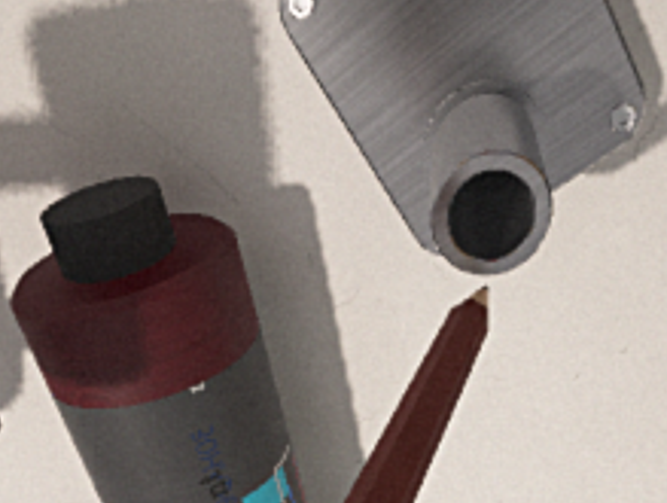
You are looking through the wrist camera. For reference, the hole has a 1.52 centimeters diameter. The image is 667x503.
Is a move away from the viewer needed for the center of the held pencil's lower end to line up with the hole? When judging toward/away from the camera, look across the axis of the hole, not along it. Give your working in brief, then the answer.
Leading end at (486, 286), hole at (491, 217)
Gap along the axis ≈ 0.2 mm
Pushed straight in, it lands at (486, 286)
Its miss has a component of 66.8 px away from the viewer
Scale that way ≈ 5.55 px/mm
Offset = 66.8 / 5.55 = 12.0 mm
So: no
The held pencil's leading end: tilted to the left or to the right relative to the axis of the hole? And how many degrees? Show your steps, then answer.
Leading end at (486, 286)
50 mm back along its center line: (432, 395)
If it were straight, that would be at (499, 429)
The difference has a component of 61.6 px to the left
At about 7.0 px/mm, that's 61.6 / 7.0 = 8.8 mm
Its back end leans asin(8.8 / 50) = 10° that way, so its leading end points to the right
So: right, 10 degrees
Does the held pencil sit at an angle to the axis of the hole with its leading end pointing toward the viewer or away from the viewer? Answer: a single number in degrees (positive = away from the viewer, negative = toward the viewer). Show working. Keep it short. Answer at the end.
Leading end at (486, 286)
50 mm back along its center line: (432, 395)
If it were straight, that would be at (499, 429)
The difference has a component of 40.1 px toward the viewer
At about 6.1 px/mm, that's 40.1 / 6.1 = 6.6 mm
Its back end leans asin(6.6 / 50) = 8° that way, so its leading end points away from the viewer
So: 8
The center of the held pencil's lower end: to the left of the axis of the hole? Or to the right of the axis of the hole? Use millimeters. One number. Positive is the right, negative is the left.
-2.2
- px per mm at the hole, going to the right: 5.8
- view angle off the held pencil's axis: 19 degrees
